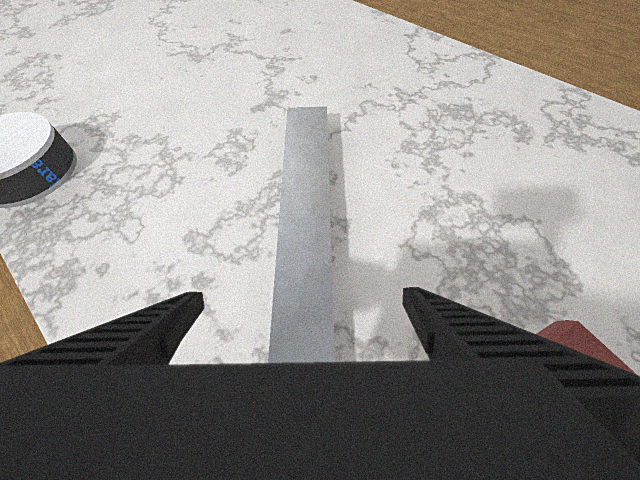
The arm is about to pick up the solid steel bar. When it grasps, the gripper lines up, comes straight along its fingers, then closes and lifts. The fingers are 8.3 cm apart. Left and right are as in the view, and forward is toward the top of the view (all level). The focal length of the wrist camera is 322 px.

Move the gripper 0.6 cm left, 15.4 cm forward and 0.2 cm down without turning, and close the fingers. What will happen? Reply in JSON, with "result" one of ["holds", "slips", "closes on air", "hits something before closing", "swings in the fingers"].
{"result": "closes on air"}

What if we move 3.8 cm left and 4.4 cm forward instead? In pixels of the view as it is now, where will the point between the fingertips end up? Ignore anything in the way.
(227, 215)

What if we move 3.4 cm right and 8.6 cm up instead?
(449, 121)

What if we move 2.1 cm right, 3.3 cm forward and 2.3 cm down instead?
(347, 256)

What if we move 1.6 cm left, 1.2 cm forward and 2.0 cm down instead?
(273, 291)

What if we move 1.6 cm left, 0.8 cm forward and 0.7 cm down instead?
(270, 287)

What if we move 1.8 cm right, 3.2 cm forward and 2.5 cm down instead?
(341, 258)

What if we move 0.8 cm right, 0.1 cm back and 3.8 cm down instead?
(323, 327)

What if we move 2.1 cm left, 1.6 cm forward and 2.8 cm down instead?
(267, 290)
